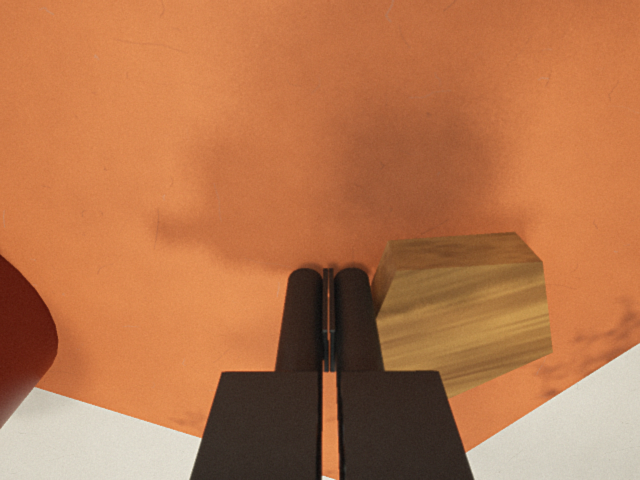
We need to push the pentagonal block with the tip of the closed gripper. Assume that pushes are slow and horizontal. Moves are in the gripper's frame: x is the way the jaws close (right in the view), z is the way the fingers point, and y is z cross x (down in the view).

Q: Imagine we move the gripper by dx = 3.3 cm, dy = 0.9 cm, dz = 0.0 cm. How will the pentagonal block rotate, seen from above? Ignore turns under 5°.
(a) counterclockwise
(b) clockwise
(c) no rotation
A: c

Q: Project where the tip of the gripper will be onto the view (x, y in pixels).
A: [415, 305]

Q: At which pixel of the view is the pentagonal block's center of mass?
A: [449, 317]

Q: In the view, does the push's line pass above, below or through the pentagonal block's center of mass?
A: Through it
